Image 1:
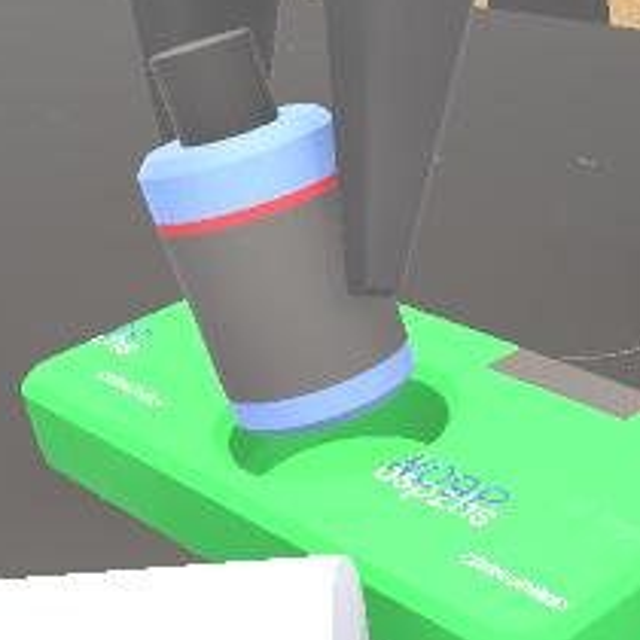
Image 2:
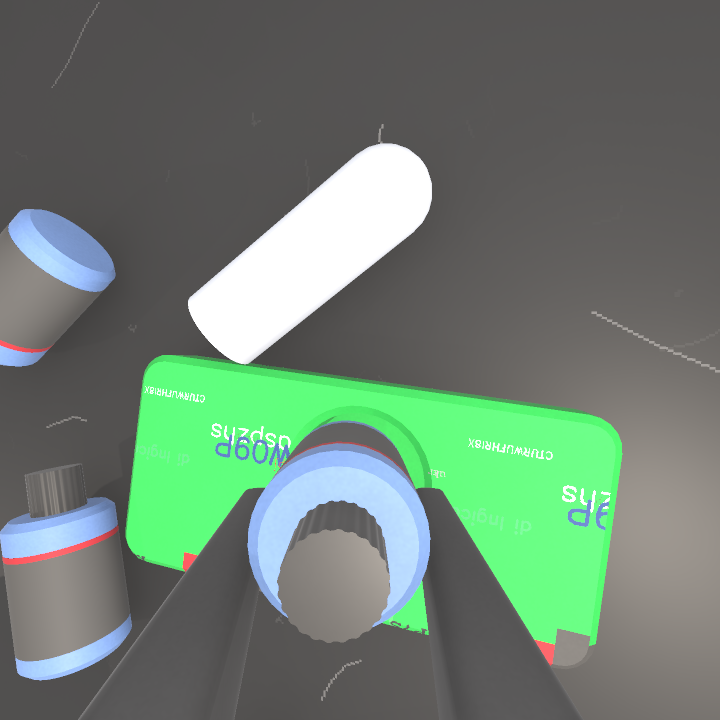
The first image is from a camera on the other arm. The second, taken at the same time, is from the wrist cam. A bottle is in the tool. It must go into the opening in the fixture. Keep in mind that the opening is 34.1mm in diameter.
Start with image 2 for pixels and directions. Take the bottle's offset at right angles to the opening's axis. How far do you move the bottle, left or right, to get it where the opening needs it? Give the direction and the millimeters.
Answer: 1.2 mm right
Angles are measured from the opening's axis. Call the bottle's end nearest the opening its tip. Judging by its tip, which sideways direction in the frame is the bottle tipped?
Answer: Left
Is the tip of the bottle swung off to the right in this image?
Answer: No.
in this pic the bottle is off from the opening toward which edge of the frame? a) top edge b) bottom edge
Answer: a
